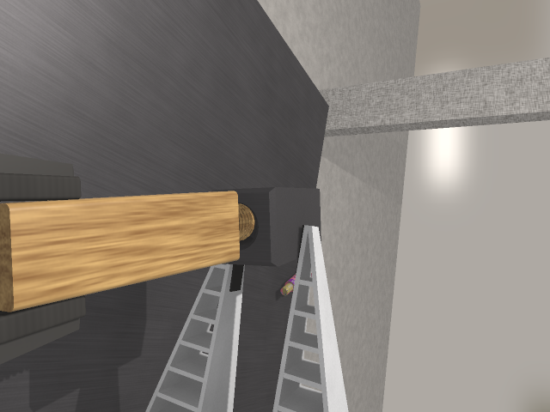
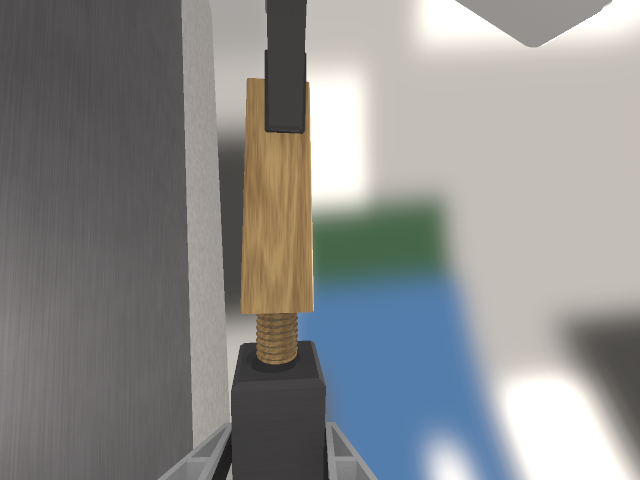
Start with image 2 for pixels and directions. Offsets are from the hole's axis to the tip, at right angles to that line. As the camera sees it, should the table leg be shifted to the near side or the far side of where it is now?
the near side
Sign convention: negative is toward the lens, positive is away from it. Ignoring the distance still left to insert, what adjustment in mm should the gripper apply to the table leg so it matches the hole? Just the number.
-2
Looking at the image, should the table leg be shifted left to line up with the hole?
Yes
